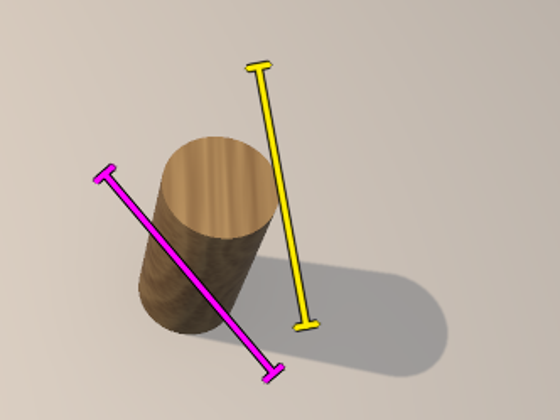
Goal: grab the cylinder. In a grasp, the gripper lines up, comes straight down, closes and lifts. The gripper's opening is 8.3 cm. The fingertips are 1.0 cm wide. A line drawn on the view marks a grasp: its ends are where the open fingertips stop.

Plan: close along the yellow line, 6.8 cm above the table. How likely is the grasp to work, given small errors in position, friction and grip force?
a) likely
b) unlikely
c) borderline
b
